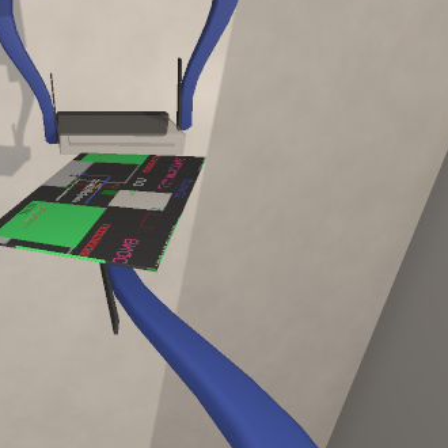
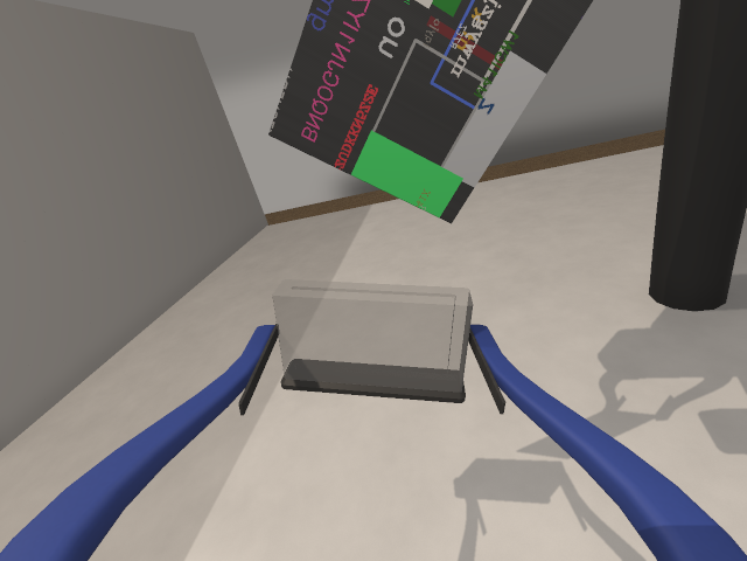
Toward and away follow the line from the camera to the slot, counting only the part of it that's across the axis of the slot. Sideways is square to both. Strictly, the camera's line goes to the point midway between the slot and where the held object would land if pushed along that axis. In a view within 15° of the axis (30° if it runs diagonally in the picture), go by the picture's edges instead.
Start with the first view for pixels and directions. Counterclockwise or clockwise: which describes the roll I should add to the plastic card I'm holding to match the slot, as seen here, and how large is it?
Clockwise, 8°.

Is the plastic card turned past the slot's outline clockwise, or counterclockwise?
counterclockwise

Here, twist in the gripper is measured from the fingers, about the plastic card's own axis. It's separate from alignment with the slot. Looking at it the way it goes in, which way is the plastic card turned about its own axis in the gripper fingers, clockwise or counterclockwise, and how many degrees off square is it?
8° counterclockwise

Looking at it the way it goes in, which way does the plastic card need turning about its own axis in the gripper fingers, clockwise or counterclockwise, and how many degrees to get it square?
8° clockwise

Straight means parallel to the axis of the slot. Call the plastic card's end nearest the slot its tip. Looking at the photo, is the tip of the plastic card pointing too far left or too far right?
It's pointing too far right.

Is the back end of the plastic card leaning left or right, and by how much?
Left, 23°

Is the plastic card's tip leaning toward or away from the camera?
It's leaning away from the camera.

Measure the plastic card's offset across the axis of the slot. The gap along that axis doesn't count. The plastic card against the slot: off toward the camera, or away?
toward the camera

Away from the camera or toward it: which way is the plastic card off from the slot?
toward

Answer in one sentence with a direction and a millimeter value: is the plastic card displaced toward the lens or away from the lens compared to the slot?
It is displaced 7 mm toward the lens.

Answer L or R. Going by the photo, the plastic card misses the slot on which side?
R

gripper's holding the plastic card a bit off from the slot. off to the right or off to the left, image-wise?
to the right
